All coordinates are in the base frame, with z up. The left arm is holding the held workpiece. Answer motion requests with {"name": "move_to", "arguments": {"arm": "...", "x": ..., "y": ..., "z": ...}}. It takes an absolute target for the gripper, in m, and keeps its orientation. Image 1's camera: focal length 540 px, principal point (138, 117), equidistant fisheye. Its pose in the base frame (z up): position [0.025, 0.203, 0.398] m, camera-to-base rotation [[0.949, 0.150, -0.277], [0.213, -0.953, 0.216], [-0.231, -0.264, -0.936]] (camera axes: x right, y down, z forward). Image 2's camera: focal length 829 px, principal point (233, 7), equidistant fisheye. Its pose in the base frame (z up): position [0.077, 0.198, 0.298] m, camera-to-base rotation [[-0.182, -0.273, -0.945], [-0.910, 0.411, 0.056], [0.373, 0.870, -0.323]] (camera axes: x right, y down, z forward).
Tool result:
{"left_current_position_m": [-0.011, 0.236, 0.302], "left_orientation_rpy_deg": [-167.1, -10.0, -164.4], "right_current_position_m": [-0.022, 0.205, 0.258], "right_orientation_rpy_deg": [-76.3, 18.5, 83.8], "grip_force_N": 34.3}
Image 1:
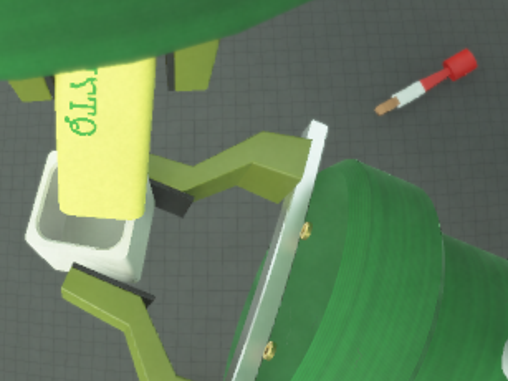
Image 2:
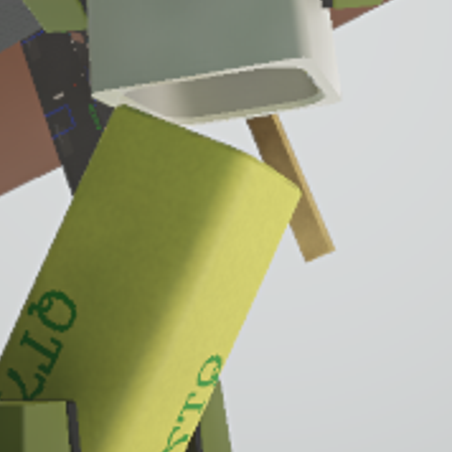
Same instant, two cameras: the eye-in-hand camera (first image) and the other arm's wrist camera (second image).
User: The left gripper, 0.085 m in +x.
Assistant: {"name": "move_to", "arguments": {"arm": "left", "x": 0.074, "y": 0.236, "z": 0.302}}
